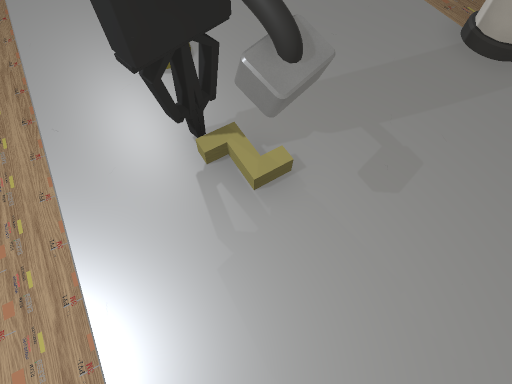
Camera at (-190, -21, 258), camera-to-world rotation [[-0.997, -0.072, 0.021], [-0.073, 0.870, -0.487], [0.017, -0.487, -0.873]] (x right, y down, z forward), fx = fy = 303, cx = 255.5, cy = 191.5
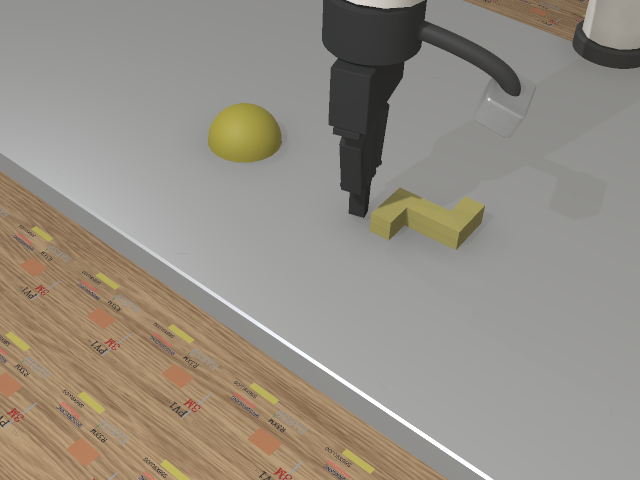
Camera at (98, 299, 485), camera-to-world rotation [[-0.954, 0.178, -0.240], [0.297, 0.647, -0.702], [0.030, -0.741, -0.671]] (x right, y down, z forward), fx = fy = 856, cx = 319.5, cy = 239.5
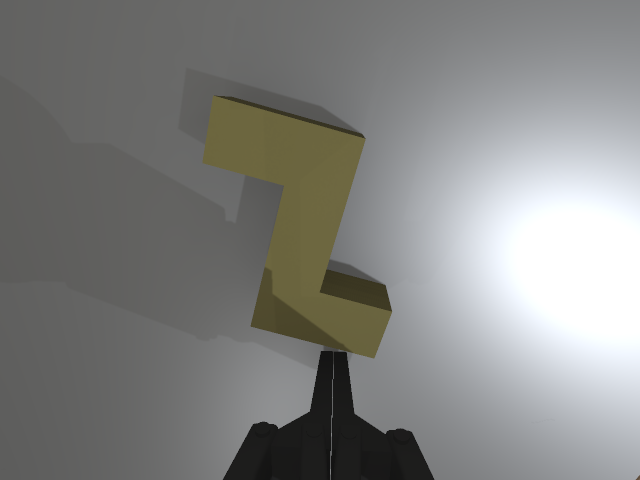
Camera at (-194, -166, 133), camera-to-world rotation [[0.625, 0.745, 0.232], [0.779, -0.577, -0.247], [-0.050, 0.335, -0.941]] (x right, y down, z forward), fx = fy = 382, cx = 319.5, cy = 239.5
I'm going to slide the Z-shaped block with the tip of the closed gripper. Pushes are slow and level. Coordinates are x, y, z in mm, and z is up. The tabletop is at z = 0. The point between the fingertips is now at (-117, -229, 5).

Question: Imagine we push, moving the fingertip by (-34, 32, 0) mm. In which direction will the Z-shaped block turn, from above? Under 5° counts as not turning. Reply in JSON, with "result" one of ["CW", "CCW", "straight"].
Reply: {"result": "CCW"}
